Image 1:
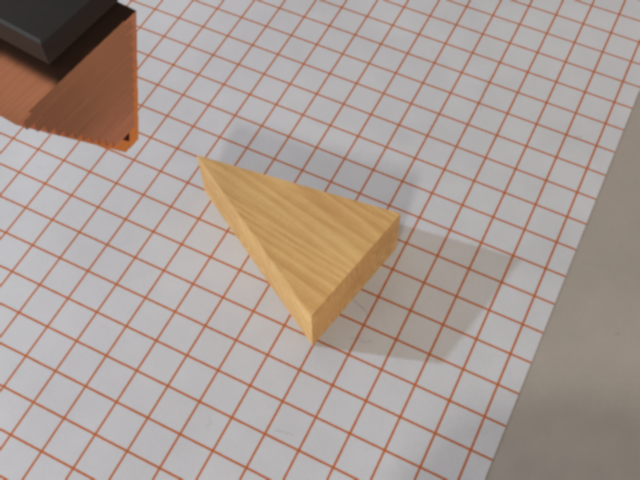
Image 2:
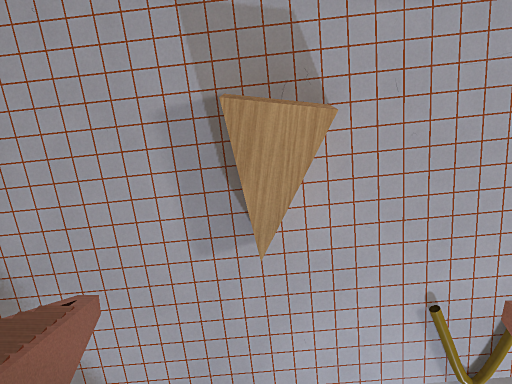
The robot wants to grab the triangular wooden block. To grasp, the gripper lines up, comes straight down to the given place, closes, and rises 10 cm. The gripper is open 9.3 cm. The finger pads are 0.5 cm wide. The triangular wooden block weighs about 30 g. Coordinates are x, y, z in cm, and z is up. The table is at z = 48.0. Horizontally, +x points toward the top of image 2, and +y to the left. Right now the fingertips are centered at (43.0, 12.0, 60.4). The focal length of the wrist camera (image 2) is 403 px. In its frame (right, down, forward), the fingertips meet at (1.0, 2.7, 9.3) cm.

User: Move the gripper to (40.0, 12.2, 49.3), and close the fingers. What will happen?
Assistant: It's held firmly, and lifts cleanly.

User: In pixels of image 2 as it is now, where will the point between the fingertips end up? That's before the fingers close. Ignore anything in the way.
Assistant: (273, 236)

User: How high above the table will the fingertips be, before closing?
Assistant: 1.3 cm

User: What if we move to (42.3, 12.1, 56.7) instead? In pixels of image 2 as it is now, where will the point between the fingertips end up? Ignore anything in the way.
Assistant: (284, 260)

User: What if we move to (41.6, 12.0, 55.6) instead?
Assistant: (286, 264)

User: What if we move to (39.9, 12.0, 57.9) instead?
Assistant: (290, 349)

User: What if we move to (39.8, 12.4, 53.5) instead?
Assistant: (271, 279)

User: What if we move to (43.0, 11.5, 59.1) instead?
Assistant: (314, 278)

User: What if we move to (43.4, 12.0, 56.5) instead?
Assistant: (289, 228)
